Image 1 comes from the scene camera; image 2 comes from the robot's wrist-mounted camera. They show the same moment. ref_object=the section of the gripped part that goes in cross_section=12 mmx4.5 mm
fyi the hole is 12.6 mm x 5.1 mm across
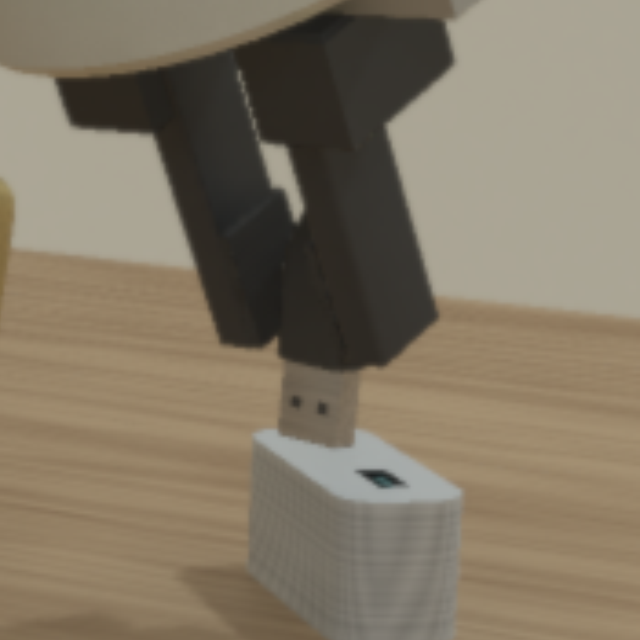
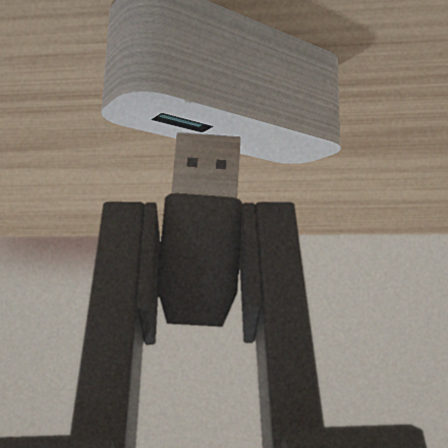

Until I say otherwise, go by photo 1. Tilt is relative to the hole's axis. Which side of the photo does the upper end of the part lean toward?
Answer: The right.
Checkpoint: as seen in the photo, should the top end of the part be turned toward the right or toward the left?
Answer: left
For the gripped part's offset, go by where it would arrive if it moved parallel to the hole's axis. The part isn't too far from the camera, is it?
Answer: No, it isn't.
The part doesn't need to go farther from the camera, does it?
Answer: Yes, it does.
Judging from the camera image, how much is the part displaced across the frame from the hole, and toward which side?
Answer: 10.5 mm toward the left
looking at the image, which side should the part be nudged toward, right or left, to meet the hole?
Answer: right
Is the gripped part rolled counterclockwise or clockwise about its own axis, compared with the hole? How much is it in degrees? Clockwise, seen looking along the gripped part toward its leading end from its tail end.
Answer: 31° counterclockwise
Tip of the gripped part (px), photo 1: x=315, y=440
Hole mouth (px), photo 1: x=382, y=478
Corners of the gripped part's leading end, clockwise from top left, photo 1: x=276, y=434, x=295, y=431, x=354, y=446, x=335, y=450
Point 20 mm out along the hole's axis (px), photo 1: x=388, y=349
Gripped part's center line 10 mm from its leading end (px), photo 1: x=321, y=375
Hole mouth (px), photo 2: x=182, y=123
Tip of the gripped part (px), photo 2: x=208, y=137
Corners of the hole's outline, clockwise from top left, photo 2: x=150, y=119, x=161, y=112, x=214, y=126, x=202, y=132
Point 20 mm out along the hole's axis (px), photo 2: x=178, y=217
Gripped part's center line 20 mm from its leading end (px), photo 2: x=201, y=242
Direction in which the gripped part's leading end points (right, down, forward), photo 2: [0.06, -0.98, 0.21]
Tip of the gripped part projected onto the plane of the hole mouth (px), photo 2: x=209, y=106
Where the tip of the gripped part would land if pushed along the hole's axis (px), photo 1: x=313, y=481
